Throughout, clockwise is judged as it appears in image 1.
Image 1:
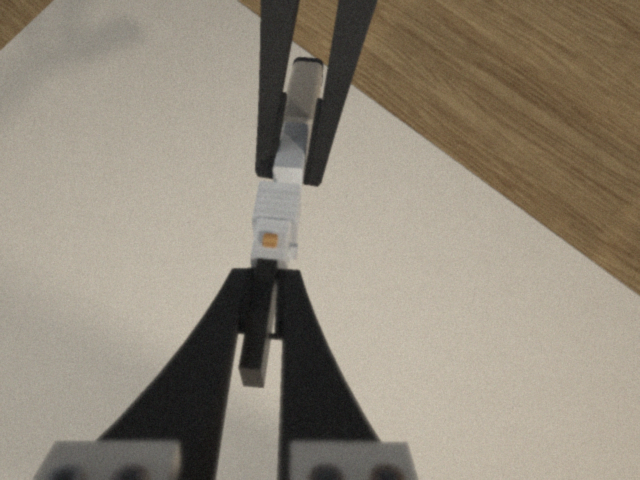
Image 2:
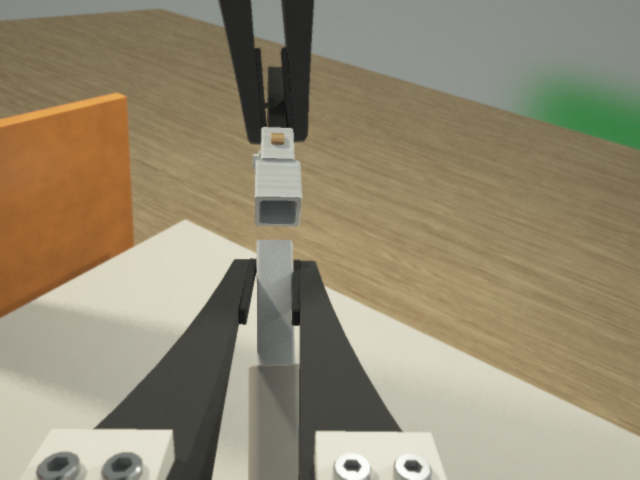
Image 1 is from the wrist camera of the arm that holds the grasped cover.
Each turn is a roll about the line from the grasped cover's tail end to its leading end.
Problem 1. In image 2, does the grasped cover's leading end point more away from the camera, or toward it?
Toward
